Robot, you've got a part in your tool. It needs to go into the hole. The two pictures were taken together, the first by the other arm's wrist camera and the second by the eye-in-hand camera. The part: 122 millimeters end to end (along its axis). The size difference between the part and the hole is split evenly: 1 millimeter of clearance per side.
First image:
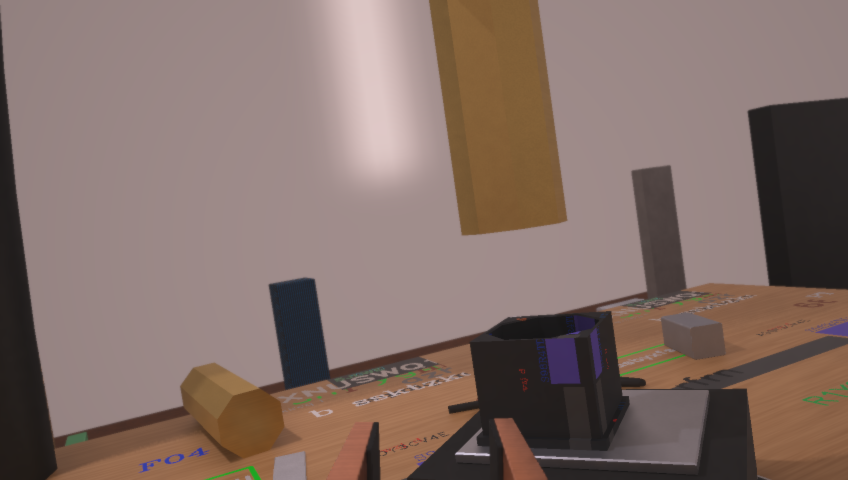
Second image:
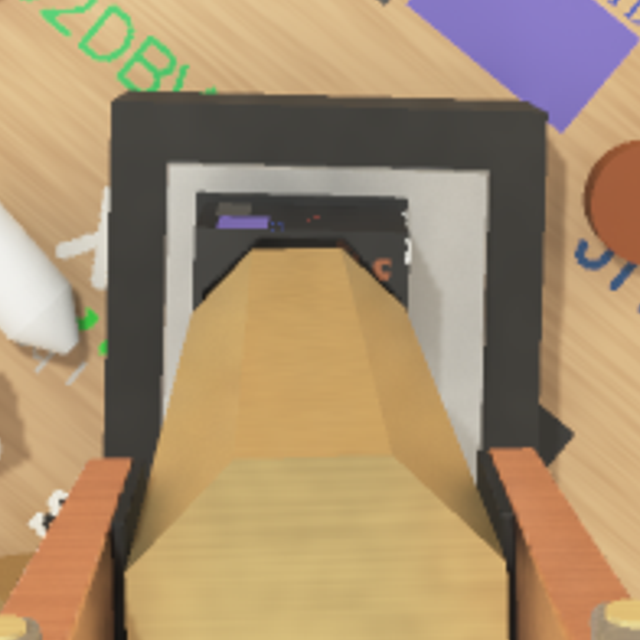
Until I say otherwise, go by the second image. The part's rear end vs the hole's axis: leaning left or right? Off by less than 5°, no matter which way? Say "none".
none

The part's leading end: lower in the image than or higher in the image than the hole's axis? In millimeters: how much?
5.9 mm higher

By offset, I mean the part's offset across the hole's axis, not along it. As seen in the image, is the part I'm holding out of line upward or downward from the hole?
upward
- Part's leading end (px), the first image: (514, 228)
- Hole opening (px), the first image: (543, 325)
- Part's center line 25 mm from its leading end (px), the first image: (505, 164)
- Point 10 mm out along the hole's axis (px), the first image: (539, 300)
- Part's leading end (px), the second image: (299, 355)
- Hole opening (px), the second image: (299, 337)
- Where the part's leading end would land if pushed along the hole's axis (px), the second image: (299, 309)
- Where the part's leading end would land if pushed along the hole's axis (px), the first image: (528, 326)
